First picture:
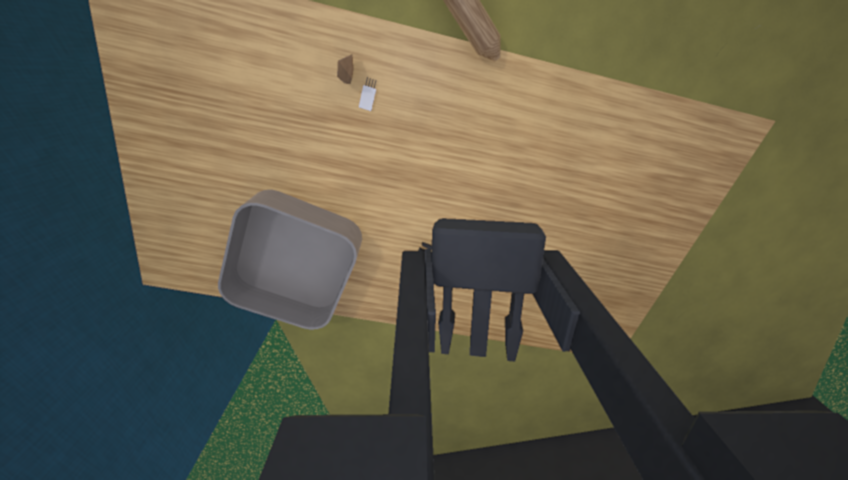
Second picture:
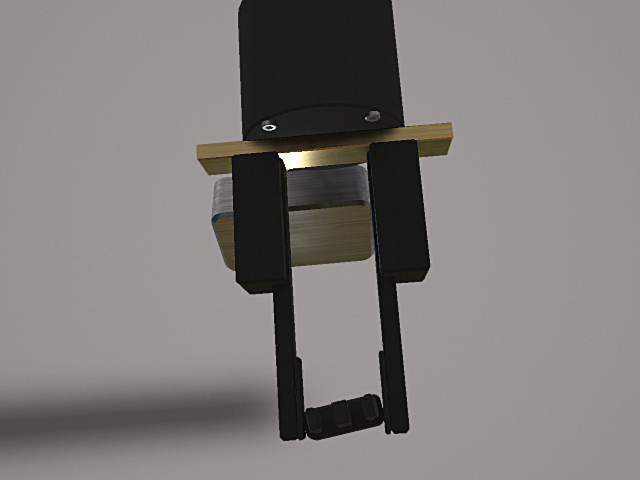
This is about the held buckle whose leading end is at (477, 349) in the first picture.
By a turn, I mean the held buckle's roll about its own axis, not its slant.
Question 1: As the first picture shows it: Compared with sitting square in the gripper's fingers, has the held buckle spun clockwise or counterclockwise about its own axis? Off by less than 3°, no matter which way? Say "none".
clockwise
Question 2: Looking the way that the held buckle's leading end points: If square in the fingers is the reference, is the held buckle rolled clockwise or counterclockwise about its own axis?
clockwise
